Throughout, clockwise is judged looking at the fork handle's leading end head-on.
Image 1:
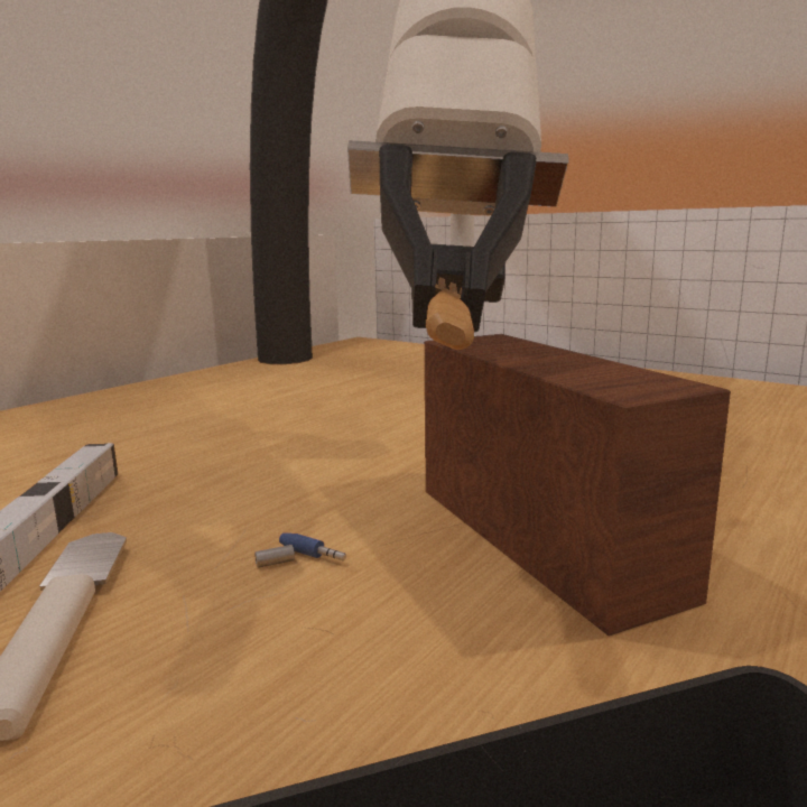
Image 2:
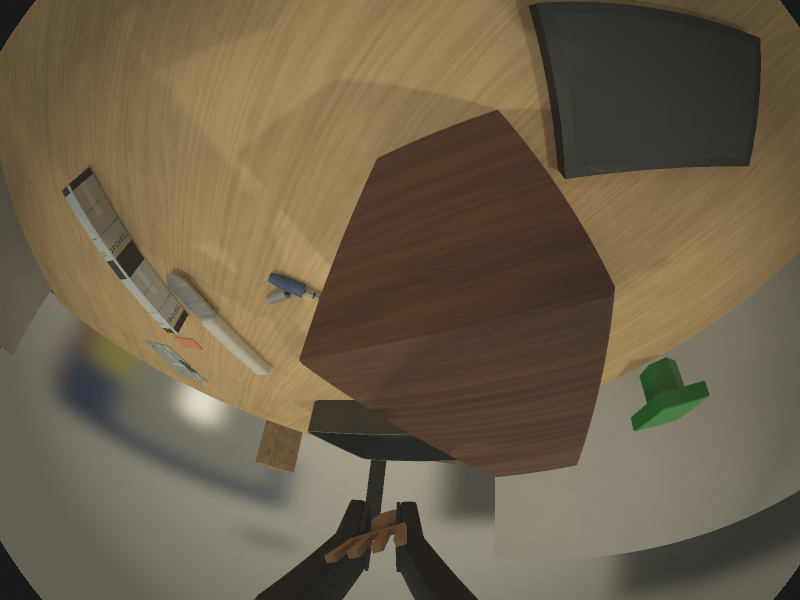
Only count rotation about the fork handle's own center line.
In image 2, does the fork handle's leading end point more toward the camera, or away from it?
away
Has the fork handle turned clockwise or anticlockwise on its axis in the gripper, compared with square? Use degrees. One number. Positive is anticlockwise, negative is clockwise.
-20
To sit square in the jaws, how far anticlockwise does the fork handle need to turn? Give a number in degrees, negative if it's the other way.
20
